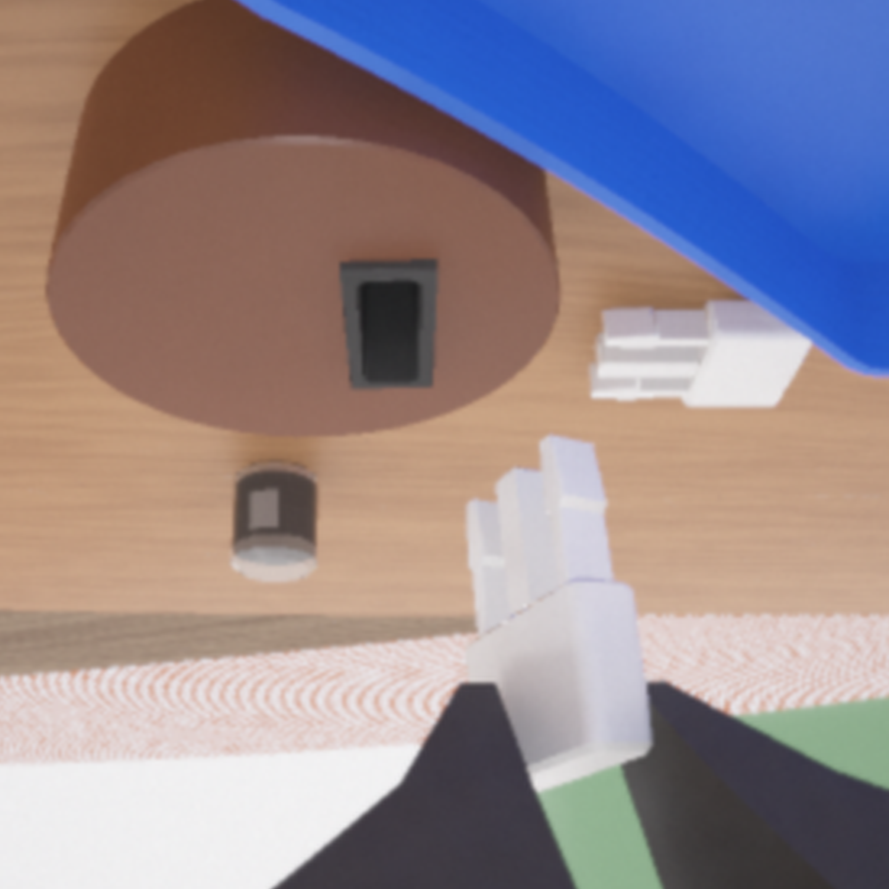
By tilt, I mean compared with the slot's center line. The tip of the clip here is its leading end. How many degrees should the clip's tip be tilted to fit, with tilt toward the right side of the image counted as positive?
2°
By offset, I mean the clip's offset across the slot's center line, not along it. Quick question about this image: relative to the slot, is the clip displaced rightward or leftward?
It's displaced rightward.
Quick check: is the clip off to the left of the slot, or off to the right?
It's off to the right.
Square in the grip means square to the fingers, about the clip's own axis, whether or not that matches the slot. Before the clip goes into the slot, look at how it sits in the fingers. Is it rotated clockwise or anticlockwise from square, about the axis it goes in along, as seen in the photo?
It's rotated clockwise from square.
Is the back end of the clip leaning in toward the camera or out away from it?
toward
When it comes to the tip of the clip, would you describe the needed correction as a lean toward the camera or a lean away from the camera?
Toward
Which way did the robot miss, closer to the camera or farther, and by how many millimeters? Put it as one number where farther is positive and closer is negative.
+8 mm
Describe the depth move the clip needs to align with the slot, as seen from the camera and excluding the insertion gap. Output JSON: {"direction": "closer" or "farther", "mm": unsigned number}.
{"direction": "closer", "mm": 8}
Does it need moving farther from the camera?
No.
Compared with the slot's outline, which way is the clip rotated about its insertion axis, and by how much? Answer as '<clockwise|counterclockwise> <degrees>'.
clockwise 26
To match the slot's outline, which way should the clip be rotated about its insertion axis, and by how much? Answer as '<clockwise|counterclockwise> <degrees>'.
counterclockwise 26
